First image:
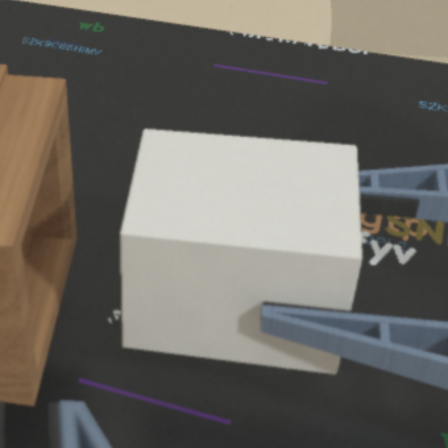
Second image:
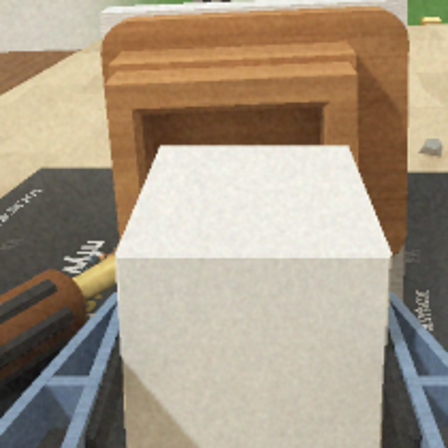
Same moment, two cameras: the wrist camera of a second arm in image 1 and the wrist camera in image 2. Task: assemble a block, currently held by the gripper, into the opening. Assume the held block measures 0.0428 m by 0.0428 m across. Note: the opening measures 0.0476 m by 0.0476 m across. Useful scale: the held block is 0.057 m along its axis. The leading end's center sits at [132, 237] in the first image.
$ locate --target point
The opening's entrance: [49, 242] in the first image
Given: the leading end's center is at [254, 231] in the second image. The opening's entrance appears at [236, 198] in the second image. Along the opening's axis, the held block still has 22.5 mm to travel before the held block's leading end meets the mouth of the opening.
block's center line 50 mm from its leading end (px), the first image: [319, 256]
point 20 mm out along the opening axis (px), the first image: [121, 249]
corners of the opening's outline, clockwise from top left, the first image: [61, 122], [70, 239], [38, 362], [23, 245]
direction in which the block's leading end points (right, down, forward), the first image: [-0.97, -0.09, 0.22]
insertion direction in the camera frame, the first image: [-0.97, -0.09, 0.22]
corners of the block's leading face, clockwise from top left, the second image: [160, 145], [347, 145], [341, 311], [167, 311]
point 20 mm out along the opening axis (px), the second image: [234, 229]
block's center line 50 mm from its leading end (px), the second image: [253, 351]
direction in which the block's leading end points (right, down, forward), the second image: [0.00, -0.28, 0.96]
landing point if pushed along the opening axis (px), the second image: [254, 196]
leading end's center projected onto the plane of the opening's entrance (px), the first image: [53, 229]

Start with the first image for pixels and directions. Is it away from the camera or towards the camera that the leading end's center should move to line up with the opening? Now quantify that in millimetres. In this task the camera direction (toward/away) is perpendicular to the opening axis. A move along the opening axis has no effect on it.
towards, 2.9 mm

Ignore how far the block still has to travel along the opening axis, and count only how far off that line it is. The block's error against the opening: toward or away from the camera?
Away

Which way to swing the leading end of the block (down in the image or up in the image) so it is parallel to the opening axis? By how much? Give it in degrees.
0°

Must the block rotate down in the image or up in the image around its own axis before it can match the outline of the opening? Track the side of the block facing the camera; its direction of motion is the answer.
down

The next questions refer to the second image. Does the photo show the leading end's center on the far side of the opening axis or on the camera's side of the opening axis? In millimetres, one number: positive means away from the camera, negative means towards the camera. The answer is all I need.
-0.8

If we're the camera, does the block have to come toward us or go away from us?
away from us

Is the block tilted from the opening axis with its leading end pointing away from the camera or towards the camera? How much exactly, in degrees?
0°
